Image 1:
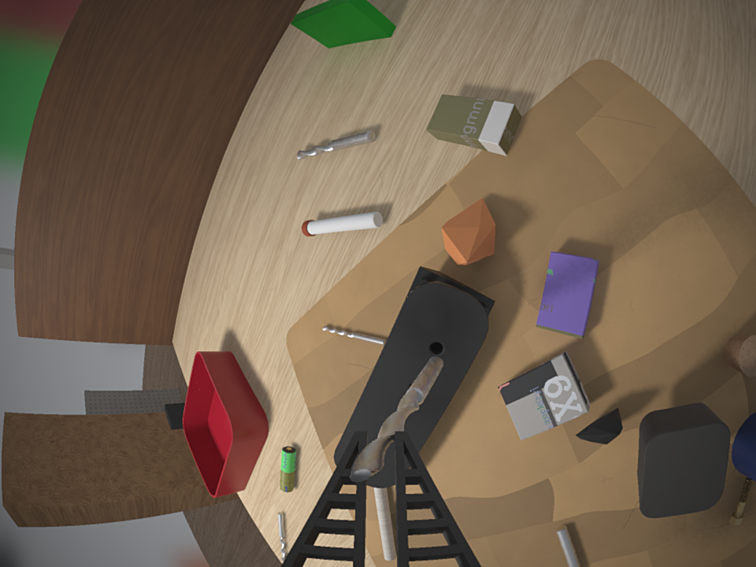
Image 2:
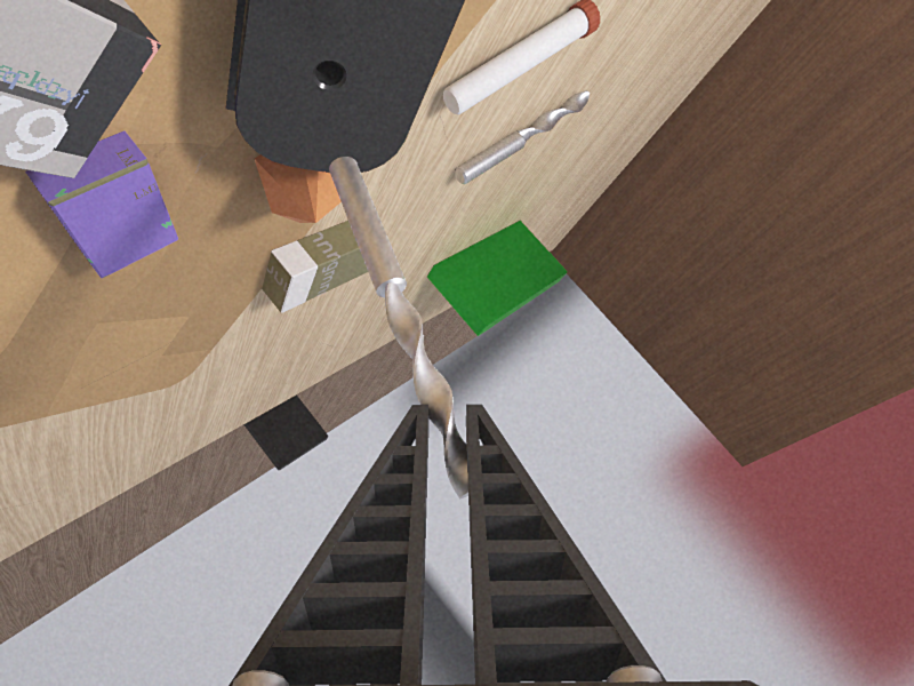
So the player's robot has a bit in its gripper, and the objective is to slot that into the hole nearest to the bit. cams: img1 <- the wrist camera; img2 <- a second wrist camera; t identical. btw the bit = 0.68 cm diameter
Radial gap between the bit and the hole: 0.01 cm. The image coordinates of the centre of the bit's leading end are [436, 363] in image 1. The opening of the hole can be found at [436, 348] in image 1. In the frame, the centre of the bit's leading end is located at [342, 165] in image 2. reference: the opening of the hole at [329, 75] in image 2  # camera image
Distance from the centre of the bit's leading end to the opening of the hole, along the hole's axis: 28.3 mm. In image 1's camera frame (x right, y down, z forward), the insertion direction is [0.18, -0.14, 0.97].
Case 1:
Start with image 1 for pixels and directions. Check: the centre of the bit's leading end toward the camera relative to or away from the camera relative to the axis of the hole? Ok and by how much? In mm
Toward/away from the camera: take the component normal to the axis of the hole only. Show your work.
Image 1: leading end at [436, 363], hole at [436, 348]
Image 2: leading end at [342, 165], hole at [329, 75]
Let g be the gap along the axis, d the offset away from image 1's camera, and s the offset to the right in image 1
s ≈ 0.1 mm
In image 1 it looks 6.4 mm out along the axis: 0.33 g + 0.94 d = 6.4
In image 2 it looks 19.4 mm out along the axis: 0.6 g - 0.8 d + 0.05 s = 19.4
Solving: g = 28.2 mm, d = -3.1 mm
Answer: 3.1 mm toward
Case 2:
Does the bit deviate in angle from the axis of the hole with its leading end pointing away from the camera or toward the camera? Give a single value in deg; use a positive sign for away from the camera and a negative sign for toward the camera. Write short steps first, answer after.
Leading end at [436, 363]
50 mm back along its center line: [403, 414]
If it were straight, that would be at [432, 422]
The difference has a component of 4.4 px toward the camera
At about 2.7 px/mm, that's 4.4 / 2.7 = 1.6 mm
Its tail end leans asin(1.6 / 50) = 2° that way, so its leading end points away from the camera
Answer: 2
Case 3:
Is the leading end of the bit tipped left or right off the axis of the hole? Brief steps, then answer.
Leading end at [436, 363]
50 mm back along its center line: [403, 414]
If it were straight, that would be at [432, 422]
The difference has a component of 30.1 px left
At about 3.25 px/mm, that's 30.1 / 3.25 = 9.3 mm
Its tail end leans asin(9.3 / 50) = 11° that way, so its leading end points right
Answer: Right
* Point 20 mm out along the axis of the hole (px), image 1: [436, 362]
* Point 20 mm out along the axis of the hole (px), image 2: [337, 130]
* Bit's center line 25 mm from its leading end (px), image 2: [375, 246]
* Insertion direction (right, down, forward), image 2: [-0.19, -0.87, 0.46]
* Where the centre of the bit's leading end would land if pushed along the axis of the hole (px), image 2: [331, 86]
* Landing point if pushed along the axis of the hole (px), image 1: [437, 343]
